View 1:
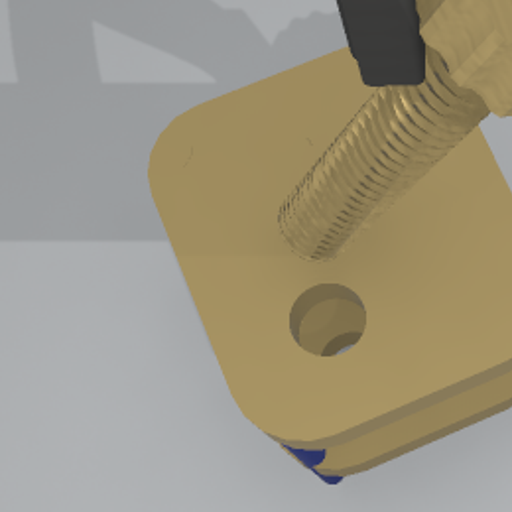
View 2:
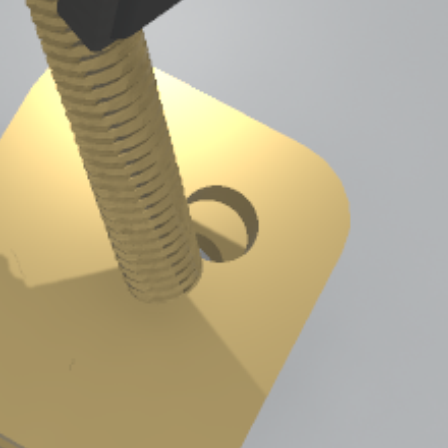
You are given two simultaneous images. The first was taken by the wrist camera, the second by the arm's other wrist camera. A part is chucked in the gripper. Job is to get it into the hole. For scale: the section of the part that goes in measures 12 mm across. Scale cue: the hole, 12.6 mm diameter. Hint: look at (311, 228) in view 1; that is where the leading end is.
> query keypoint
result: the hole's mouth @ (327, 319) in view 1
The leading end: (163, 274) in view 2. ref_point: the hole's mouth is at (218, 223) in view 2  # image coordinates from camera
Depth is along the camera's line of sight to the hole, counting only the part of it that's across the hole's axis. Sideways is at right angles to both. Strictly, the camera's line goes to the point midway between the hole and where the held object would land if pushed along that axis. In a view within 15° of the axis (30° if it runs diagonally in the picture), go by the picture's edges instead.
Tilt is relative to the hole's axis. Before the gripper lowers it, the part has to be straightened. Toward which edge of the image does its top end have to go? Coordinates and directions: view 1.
Left
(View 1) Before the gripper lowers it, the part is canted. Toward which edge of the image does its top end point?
Right
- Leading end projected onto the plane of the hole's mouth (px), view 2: (158, 283)
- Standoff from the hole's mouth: 5.0 mm
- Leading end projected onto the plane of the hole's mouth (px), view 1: (318, 242)
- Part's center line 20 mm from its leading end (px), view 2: (135, 179)
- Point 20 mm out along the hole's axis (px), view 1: (299, 269)
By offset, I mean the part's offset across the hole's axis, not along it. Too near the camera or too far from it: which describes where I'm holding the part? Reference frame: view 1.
Too far from it.
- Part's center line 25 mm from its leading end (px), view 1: (376, 159)
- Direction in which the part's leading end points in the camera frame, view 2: [0.32, 0.60, 0.73]
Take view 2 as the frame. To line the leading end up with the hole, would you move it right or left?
Right
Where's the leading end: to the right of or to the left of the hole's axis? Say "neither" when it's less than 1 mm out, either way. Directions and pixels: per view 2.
Left
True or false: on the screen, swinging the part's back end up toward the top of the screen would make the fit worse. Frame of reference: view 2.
True
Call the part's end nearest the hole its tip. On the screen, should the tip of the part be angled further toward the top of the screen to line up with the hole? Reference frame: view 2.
Yes
